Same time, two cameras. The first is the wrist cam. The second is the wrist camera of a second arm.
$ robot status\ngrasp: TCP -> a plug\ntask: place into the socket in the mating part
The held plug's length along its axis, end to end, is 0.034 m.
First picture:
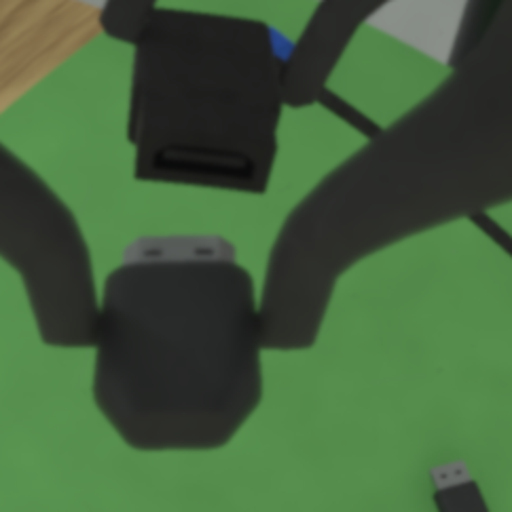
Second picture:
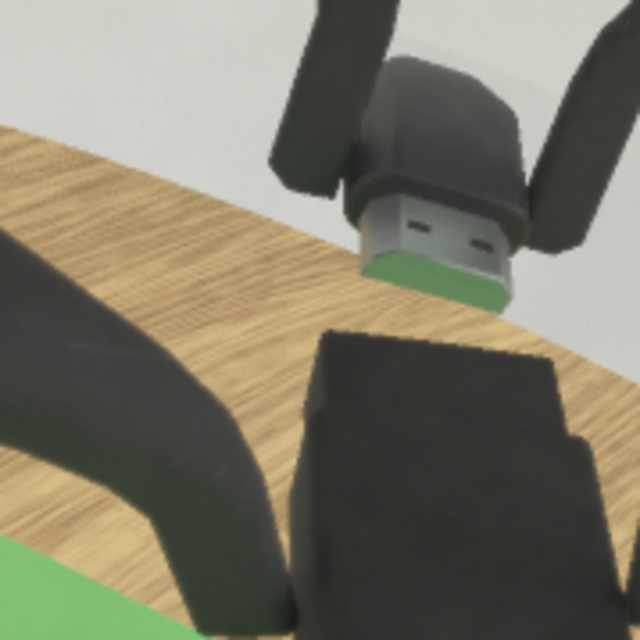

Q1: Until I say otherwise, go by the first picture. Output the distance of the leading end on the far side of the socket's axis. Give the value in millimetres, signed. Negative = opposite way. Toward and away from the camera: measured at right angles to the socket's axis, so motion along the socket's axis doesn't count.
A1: +1

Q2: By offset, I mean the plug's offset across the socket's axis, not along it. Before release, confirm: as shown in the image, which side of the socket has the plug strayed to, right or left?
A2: Left

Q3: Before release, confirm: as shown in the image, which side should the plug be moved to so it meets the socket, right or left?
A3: Right

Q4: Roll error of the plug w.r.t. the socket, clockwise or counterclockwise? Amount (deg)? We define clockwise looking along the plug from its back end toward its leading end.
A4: 10° counterclockwise

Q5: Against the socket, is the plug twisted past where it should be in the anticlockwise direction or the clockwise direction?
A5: anticlockwise

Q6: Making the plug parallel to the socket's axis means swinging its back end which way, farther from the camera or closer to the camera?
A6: Farther

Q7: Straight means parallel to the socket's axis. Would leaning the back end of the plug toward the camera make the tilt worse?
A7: Yes
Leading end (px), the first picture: x=179, y=248
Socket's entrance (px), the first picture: x=204, y=161
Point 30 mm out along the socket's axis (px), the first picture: x=208, y=300
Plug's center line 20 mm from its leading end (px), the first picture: x=178, y=345
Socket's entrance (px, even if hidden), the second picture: x=427, y=384
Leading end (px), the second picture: x=441, y=281
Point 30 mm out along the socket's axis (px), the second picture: x=402, y=196
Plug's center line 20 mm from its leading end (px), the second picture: x=434, y=156
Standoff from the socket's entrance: 18 mm
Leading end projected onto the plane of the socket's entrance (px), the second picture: x=460, y=405
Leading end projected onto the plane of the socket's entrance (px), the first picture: x=179, y=168

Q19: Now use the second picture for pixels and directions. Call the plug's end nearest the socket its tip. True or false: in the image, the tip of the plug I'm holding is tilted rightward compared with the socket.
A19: False

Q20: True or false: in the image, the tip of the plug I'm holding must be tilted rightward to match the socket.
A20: True
